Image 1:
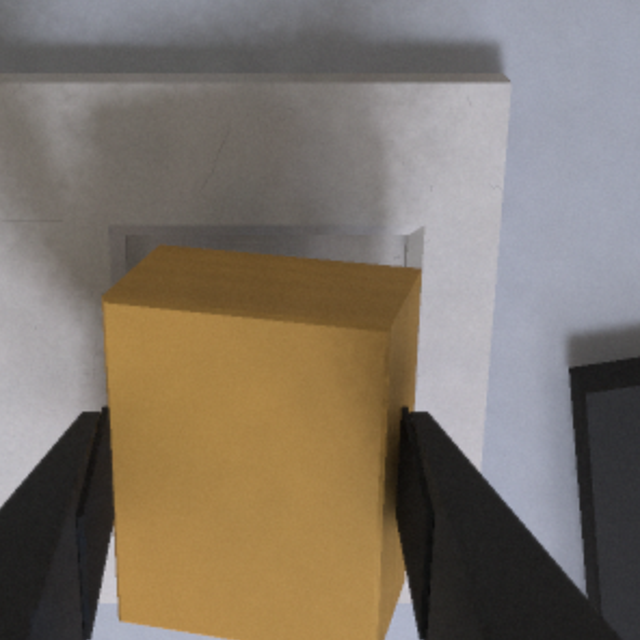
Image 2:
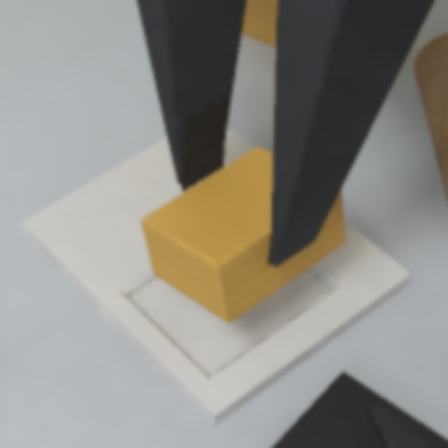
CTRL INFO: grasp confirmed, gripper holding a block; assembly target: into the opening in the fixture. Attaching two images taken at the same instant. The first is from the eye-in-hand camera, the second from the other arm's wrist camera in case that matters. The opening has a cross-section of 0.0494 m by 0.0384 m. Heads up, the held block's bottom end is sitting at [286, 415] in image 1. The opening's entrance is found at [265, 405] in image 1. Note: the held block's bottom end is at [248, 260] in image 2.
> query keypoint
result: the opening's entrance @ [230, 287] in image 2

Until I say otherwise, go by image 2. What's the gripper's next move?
Swing the block's back end 12 deg right and 11 deg closer to the camera, pivoting on its leading end. Shift the block 4.7 mm left. Then slide it straight in.

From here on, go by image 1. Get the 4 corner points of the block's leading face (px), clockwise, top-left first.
[165, 247], [418, 270], [401, 574], [174, 540]

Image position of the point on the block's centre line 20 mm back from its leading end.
[244, 484]

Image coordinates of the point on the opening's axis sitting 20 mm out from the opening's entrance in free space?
[266, 470]

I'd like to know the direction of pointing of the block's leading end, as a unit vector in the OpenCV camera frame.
[0.28, -0.41, 0.87]

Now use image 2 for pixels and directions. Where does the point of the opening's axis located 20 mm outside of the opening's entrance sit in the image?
[233, 243]

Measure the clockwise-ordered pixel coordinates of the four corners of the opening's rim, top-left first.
[126, 290], [248, 212], [333, 284], [210, 371]

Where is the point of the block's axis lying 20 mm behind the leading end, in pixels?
[239, 204]

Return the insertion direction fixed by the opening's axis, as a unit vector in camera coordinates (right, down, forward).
[0.02, 0.54, 0.84]

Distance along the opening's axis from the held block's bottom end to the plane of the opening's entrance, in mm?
12.0 mm

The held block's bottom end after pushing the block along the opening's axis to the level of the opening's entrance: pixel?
[245, 286]

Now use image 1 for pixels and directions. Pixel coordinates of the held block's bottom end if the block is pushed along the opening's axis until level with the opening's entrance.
[285, 379]

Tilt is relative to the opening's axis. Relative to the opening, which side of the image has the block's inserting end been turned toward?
Right

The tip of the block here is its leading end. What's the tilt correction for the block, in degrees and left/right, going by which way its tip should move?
16° left
